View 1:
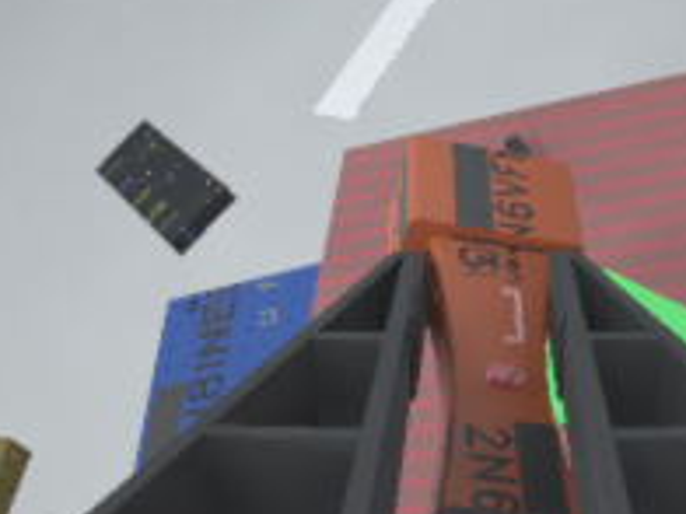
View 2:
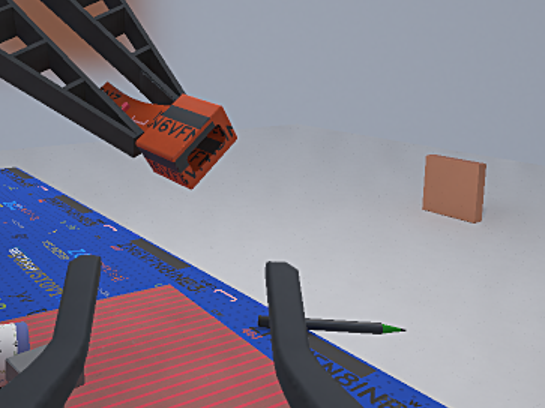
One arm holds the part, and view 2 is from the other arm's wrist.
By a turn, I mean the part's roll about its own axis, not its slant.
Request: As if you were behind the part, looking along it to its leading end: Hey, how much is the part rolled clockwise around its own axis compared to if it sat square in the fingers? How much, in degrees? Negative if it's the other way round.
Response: +15
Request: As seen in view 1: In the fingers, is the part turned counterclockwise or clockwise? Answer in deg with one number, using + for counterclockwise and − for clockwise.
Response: -15
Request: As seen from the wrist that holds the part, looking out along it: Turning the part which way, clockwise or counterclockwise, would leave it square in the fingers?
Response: counterclockwise
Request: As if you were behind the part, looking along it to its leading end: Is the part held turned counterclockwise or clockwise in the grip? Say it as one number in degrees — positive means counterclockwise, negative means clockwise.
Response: -15
